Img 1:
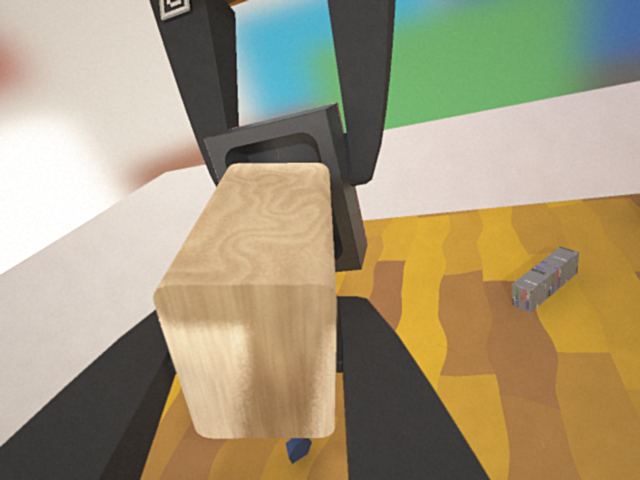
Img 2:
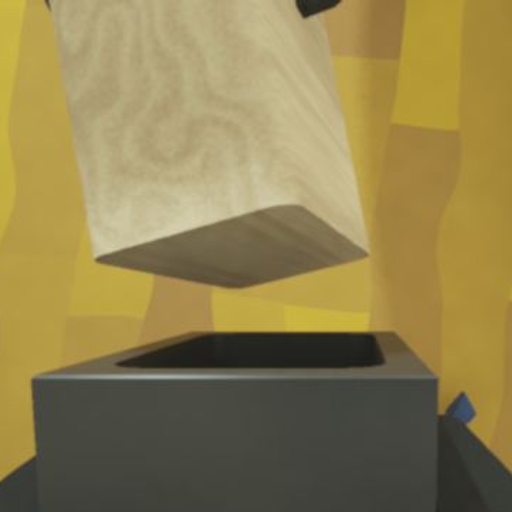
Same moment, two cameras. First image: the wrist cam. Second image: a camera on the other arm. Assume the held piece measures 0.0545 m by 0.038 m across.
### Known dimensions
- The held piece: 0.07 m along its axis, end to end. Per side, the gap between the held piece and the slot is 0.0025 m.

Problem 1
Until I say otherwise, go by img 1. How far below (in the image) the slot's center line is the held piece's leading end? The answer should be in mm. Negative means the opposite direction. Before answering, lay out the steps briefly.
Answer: Leading end at x=281, y=228, slot at x=284, y=206
Gap along the axis ≈ 17.8 mm
Pushed straight in, it lands at x=294, y=212
Its miss has a component of 4.7 px down in the image
Scale that way ≈ 2.1 px/mm
Offset = 4.7 / 2.1 = 2.2 mm
Answer: 2.2

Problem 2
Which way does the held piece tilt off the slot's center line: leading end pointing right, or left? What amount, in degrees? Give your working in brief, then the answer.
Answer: Leading end at x=281, y=228
50 mm back along its center line: x=266, y=315
If it were straight, that would be at x=226, y=299
The difference has a component of 36.6 px right
At about 3.31 px/mm, that's 36.6 / 3.31 = 11.1 mm
Its back end leans asin(11.1 / 50) = 13° that way, so its leading end points left
Answer: Left, 13 degrees

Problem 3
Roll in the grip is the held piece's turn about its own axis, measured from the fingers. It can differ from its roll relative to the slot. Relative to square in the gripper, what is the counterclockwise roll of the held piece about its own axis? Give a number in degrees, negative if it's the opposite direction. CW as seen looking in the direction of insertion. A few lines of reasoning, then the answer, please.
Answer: Across its leading end, its midline runs from x=234, y=228 to x=329, y=227
Square in the fingers, that would run from x=234, y=228 to x=329, y=227
So it's rolled about 0°
Answer: 0

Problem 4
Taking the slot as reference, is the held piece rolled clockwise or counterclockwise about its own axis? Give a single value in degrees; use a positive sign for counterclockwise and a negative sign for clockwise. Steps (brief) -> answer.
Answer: Across its leading end, its midline runs from x=234, y=228 to x=329, y=227
Matched to the slot, that would run from x=237, y=238 to x=327, y=217
So it's rolled about 14° clockwise
Answer: -14

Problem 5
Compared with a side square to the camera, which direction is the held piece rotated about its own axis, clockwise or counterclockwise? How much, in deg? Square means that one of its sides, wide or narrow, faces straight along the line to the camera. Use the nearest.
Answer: Counterclockwise, 12 degrees

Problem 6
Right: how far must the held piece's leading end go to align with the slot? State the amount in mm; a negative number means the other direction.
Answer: -4.3

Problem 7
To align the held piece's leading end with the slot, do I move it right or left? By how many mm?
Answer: Left, 4.3 mm
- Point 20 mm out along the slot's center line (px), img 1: x=269, y=224
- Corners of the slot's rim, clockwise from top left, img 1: x=220, y=150, x=314, y=128, x=345, y=259, x=261, y=269
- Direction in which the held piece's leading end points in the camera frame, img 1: [0.00, -0.53, 0.85]
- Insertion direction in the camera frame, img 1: [0.22, -0.43, 0.88]
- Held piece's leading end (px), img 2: x=257, y=258
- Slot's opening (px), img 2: x=274, y=345
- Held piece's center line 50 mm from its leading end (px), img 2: x=213, y=26
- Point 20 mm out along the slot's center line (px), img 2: x=272, y=246
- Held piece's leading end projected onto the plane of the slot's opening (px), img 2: x=258, y=344

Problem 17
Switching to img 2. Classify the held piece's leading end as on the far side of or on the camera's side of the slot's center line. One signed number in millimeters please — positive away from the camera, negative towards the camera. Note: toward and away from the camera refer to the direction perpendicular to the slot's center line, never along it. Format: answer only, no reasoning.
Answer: 3.8

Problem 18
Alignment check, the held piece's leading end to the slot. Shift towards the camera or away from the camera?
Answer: Towards
